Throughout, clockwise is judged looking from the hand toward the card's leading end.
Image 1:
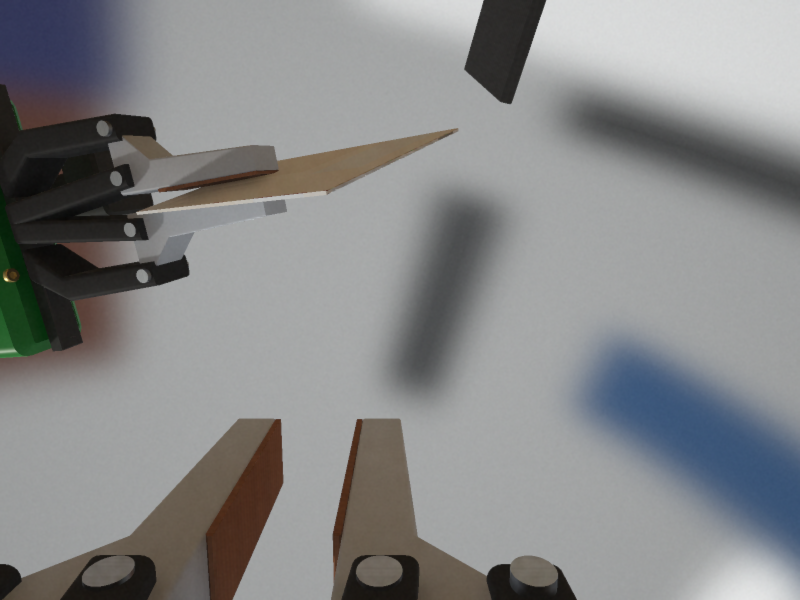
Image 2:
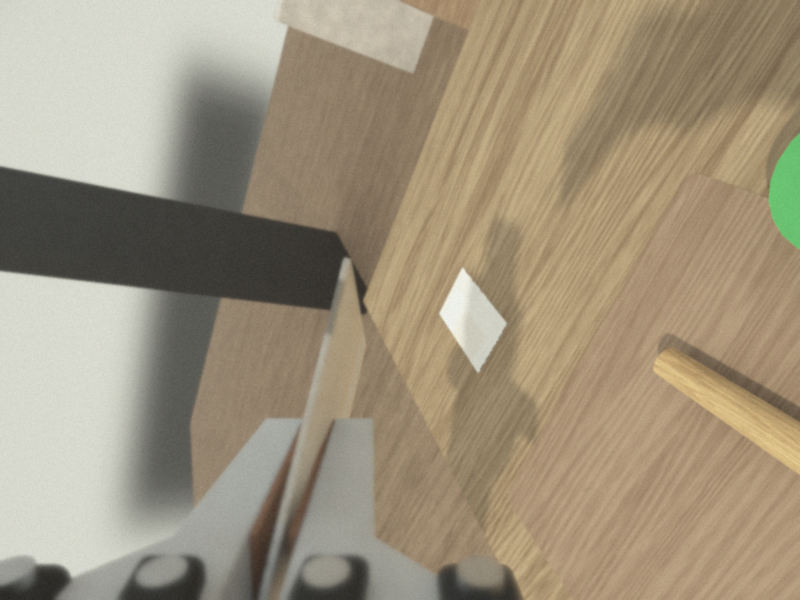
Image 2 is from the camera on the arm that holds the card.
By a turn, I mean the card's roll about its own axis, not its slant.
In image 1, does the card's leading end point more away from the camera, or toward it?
toward
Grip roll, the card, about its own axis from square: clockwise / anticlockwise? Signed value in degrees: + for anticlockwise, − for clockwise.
-12
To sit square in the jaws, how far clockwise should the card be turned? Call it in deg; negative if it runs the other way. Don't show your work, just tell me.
-12
